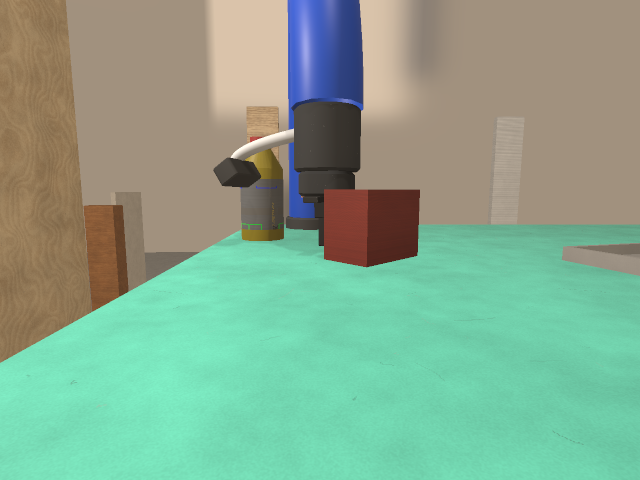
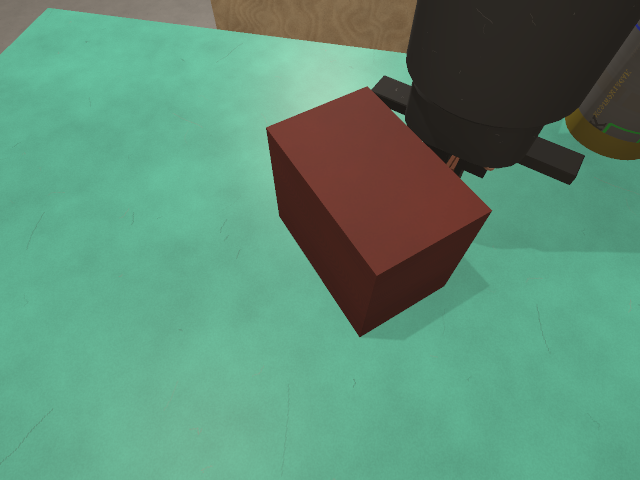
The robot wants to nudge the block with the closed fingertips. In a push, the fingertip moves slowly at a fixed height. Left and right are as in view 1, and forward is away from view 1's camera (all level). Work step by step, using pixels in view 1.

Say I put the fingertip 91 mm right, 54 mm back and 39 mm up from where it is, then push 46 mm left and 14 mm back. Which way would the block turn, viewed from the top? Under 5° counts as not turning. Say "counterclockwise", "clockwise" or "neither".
Center of mass: (372, 223)
Path: (423, 213) to (377, 213)
Looking along the push, its line passes 26 mm left of the center of mass.
Pushing on the left turns it clockwise.
Answer: clockwise
